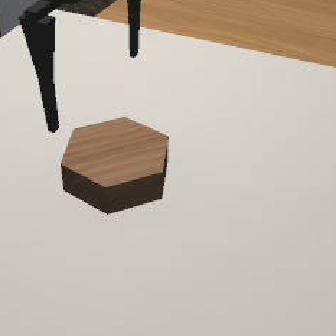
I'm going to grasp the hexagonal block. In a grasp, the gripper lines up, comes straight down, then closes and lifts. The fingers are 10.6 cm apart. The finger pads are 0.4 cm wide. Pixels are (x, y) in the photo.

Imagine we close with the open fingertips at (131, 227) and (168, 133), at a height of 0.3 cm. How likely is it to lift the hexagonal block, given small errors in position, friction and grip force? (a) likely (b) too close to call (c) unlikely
b
